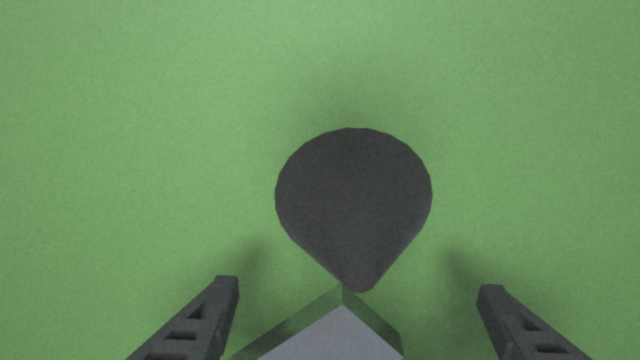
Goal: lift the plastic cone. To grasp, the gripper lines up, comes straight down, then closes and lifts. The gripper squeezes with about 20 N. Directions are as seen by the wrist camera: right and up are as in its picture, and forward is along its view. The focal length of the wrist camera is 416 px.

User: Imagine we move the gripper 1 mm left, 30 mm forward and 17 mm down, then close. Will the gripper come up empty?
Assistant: Yes.

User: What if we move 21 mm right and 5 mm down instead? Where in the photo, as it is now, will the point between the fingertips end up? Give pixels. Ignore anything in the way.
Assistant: [434, 306]

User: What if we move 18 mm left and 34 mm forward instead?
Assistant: [298, 264]

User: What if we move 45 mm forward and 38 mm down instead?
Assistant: [347, 358]

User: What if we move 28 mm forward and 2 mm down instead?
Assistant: [350, 275]

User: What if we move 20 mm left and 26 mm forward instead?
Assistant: [290, 269]

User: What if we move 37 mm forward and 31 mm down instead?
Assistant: [348, 347]
